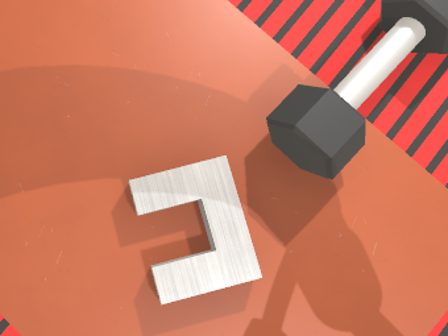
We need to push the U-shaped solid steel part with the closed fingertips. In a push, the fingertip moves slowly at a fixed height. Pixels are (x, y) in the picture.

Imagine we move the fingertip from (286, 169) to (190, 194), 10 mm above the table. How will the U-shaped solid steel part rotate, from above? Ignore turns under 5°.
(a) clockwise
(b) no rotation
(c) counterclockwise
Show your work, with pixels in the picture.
In the picture, it goes mostly left.
The center of mass is at (199, 226).
The push's line passes above the center of mass.
Pushing left, above the center of mass, turns it counterclockwise.
Answer: c
